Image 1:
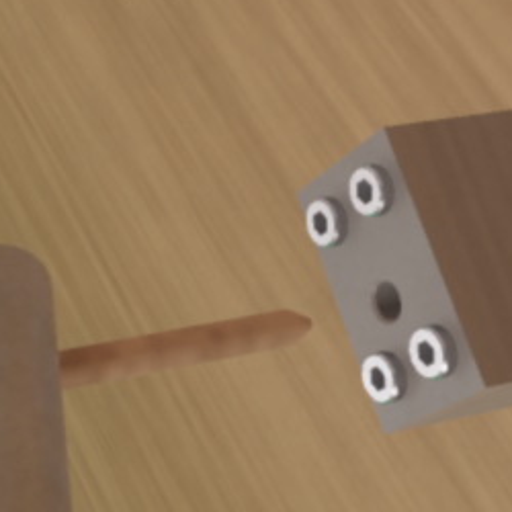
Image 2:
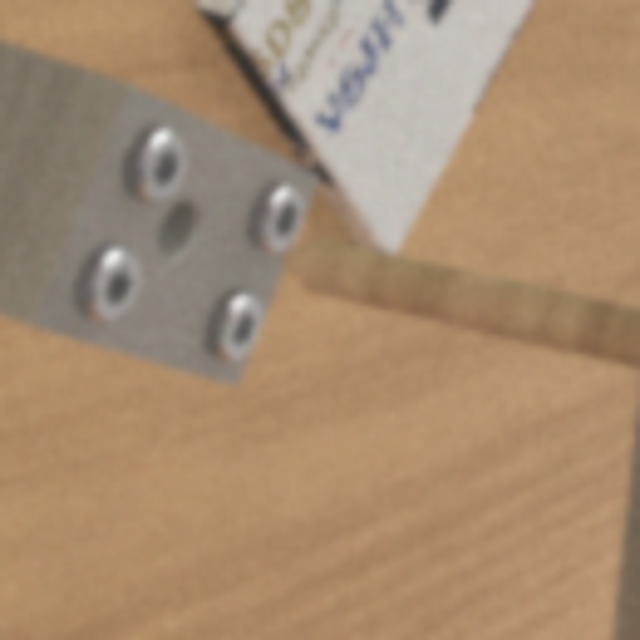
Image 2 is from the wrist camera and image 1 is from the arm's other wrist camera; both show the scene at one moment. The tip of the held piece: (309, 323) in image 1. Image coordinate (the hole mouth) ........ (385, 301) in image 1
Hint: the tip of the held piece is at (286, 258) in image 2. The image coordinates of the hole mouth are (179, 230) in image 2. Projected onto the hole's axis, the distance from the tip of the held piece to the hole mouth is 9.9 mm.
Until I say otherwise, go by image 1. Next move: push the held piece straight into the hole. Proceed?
No. Tilt the held piece's rear end 6 deg toward the viewer, pivoting on its tip. Move the held piece 1 mm toward the top of the picture and 1 mm toward the viewer. Then slide it straight in.
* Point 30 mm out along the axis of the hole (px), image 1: (149, 344)
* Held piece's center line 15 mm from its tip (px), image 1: (183, 347)
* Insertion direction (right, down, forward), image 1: [0.92, -0.12, 0.36]
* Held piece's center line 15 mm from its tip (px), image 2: (466, 299)
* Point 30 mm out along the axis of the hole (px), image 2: (518, 352)
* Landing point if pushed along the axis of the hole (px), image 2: (178, 220)
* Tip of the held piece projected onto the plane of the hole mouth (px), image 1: (384, 309)
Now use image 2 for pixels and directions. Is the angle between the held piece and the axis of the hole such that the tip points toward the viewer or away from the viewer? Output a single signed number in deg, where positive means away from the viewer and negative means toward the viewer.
-1
